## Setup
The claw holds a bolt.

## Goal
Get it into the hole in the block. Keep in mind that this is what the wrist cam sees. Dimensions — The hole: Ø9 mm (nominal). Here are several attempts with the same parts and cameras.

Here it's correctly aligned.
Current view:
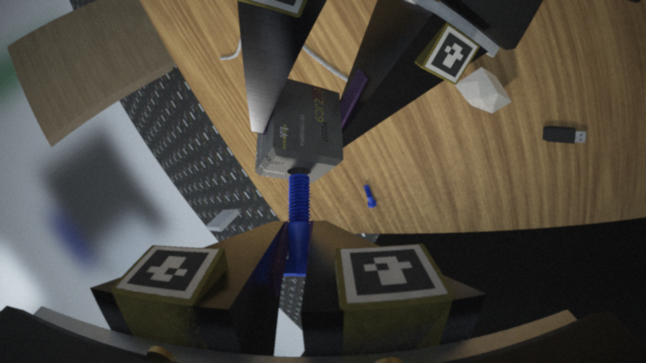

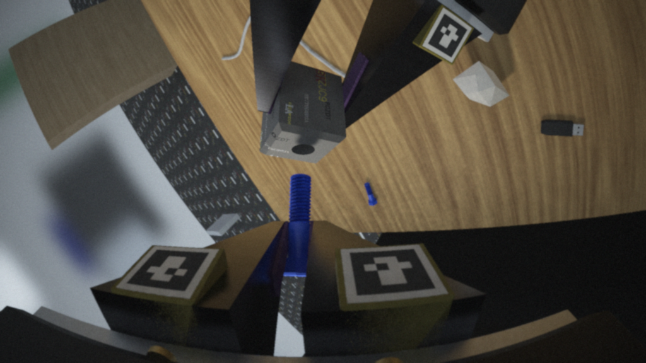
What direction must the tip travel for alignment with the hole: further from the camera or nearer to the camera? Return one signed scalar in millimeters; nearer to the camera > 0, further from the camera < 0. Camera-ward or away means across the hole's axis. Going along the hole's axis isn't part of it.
1.0
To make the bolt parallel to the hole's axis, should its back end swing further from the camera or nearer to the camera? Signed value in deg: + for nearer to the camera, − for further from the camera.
0
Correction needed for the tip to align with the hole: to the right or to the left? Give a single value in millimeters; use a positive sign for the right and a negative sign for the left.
0.9

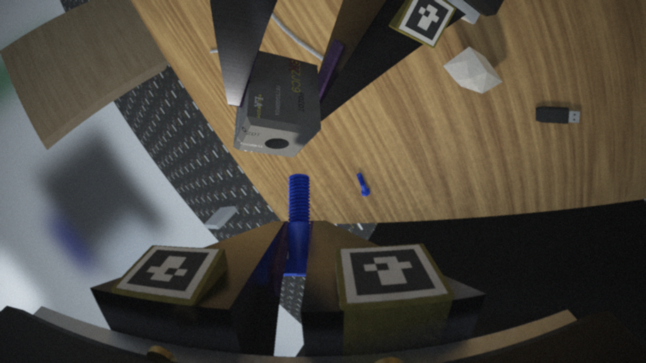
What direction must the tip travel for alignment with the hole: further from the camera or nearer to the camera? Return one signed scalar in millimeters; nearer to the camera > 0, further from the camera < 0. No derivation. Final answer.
5.7
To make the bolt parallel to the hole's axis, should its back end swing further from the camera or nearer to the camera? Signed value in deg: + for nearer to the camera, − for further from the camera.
-1
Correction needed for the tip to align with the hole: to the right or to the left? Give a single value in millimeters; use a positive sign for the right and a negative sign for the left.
-8.0

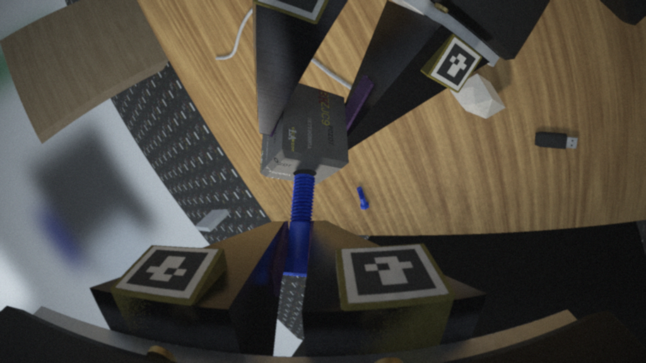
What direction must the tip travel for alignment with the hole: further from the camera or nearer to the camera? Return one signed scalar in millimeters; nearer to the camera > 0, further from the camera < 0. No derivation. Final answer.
-2.3
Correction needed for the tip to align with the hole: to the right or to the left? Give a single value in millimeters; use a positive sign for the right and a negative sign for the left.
0.0

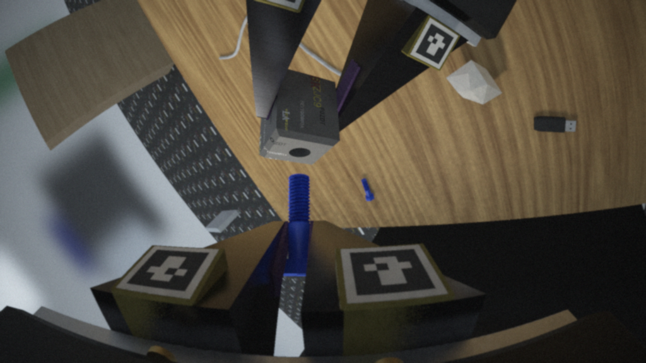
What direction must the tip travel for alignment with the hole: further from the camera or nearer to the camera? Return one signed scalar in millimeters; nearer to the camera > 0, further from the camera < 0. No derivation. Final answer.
-6.6
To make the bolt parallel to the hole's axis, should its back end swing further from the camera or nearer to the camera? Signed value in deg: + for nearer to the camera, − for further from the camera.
0
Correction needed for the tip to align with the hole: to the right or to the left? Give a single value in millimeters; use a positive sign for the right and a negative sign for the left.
0.4

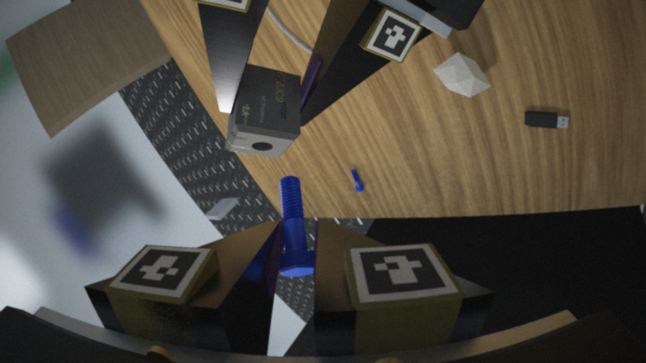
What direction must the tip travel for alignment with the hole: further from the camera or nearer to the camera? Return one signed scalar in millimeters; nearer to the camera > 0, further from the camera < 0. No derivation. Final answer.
-4.9
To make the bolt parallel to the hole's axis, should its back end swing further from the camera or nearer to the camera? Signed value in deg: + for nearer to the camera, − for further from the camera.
-15
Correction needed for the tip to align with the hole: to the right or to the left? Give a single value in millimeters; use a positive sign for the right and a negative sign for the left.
-11.4

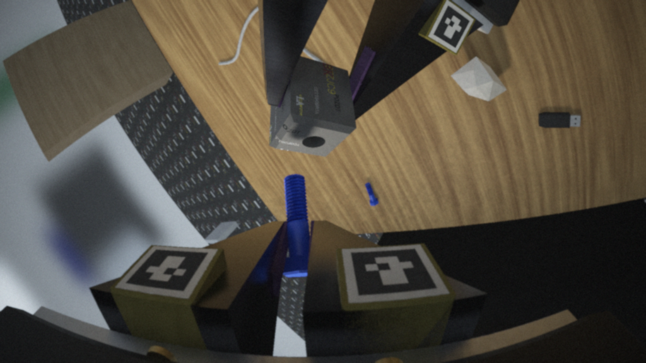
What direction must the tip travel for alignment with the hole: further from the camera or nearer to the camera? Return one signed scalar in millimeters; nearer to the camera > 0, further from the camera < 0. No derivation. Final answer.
3.3
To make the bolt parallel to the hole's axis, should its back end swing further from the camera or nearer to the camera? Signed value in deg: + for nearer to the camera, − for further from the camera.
-2
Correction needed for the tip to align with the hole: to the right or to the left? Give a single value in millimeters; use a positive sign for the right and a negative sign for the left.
7.8

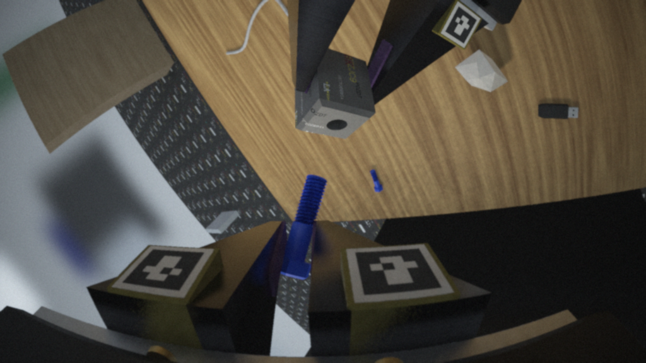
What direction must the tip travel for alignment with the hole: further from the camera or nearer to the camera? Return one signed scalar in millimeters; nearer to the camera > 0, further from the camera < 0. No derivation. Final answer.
-8.1
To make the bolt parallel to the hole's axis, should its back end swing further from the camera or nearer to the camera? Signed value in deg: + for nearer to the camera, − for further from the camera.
4
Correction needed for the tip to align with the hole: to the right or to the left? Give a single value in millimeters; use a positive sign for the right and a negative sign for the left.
9.3
